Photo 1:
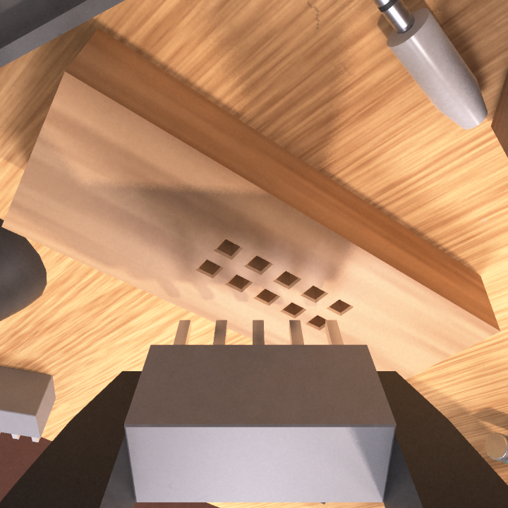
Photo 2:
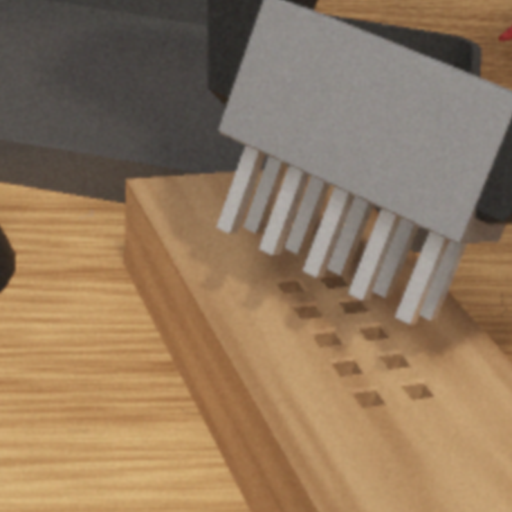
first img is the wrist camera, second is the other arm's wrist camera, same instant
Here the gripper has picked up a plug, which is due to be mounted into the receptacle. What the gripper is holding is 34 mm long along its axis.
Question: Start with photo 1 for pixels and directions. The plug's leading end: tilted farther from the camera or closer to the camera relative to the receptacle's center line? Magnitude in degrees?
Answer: Farther, 21°
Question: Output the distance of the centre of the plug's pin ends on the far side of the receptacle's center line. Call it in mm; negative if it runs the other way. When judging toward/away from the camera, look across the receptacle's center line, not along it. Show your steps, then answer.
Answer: Photo 1: leading end at [258, 339], receptacle at [276, 288]
Photo 2: leading end at [325, 272], receptacle at [351, 334]
Let g be the gap along the axis, d the offset away from photo 1's camera, and s the offset to the right in photo 1
s ≈ -3.6 mm
In photo 1 it looks 11.5 mm out along the axis: 0.76 g + 0.64 d + 0.01 s = 11.5
In photo 2 it looks 8.5 mm out along the axis: 0.85 g - 0.47 d - 0.25 s = 8.5
Solving: g = 11.4 mm, d = 4.5 mm
Answer: 4.5
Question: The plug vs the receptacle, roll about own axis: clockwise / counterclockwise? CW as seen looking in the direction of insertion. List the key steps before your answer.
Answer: Across its leading end, its midline runs from [181, 339] to [334, 339]
Matched to the receptacle, that would run from [193, 301] to [318, 375]
So it's rolled about 35° counterclockwise
Answer: Counterclockwise
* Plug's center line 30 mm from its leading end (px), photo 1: [259, 444]
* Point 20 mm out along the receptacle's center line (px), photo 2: [368, 220]
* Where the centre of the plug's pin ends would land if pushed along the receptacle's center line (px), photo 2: [317, 336]
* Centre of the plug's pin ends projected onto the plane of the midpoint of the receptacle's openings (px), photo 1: [261, 299]
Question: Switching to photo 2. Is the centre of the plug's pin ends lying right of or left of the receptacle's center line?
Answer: Left
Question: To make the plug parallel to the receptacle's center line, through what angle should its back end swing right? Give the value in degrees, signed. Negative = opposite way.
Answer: -13
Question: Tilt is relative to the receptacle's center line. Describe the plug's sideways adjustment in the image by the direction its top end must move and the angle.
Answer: Left, 13°
